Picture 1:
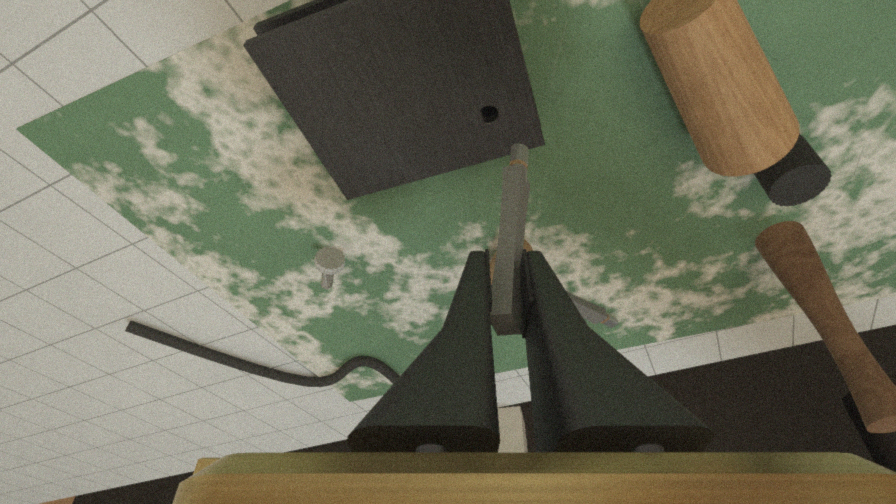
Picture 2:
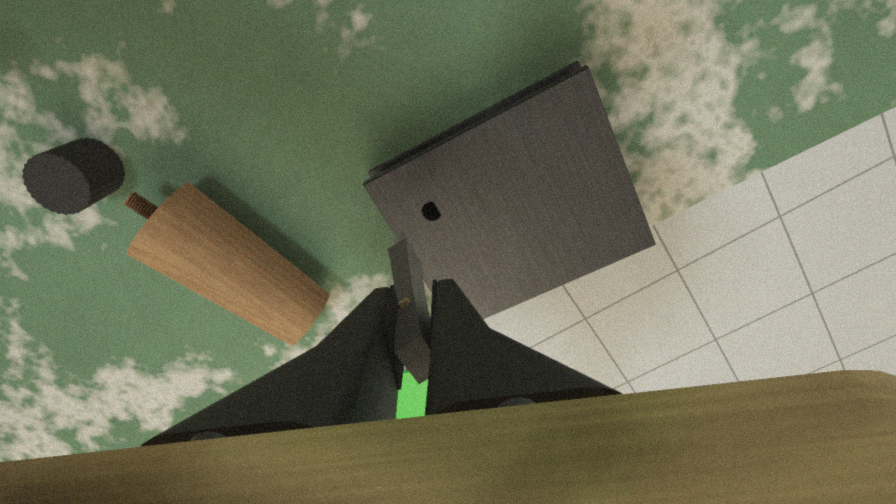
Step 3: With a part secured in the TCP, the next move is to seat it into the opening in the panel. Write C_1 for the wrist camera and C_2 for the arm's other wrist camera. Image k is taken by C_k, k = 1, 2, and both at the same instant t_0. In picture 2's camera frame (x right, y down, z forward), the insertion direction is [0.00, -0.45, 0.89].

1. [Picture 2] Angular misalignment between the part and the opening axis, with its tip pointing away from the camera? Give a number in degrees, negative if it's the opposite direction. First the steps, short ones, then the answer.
If it were straight, the part would be seen about 26° from end-on
It's seen about 21° from end-on
Its back end leans 26 - 21 = 5° toward the camera, so its tip points away from the camera
Answer: +5
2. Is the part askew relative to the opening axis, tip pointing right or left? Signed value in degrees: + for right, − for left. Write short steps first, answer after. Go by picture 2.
Tip at [402, 240]
50 mm back along its center line: [414, 322]
If it were straight, that would be at [384, 337]
The difference has a component of 27.9 px right
At about 4.54 px/mm, that's 27.9 / 4.54 = 6.1 mm
Its back end leans asin(6.1 / 50) = 7° that way, so its tip points left
Answer: -7
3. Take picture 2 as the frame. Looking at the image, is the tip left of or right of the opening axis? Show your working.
Tip at [402, 240], opening at [431, 211]
Gap along the axis ≈ 20.6 mm
Pushed straight in, it lands at [407, 215]
Its miss has a component of 23.5 px left
Scale that way ≈ 2.9 px/mm
Offset = 23.5 / 2.9 = 8.1 mm
Answer: left
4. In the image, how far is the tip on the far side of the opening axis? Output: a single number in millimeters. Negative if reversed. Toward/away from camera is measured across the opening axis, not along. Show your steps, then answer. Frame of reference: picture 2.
Picture 2: tip at [402, 240], opening at [431, 211]
Picture 1: tip at [518, 150], opening at [488, 114]
Let g be the gap along the axis, d the offset away from picture 2's camera, and s the offset to the right in picture 2
s ≈ -8.1 mm
In picture 2 it looks 9.7 mm out along the axis: 0.38 g + 0.92 d + 0.06 s = 9.7
In picture 1 it looks 12.1 mm out along the axis: 0.54 g - 0.76 d - 0.35 s = 12.1
Solving: g = 20.7 mm, d = 2.5 mm
Answer: +2.5
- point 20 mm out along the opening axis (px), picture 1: [491, 150]
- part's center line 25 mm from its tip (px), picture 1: [514, 206]
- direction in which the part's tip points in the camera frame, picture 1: [0.14, -0.77, 0.63]
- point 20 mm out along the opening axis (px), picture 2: [429, 235]
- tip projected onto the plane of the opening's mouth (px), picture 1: [513, 114]
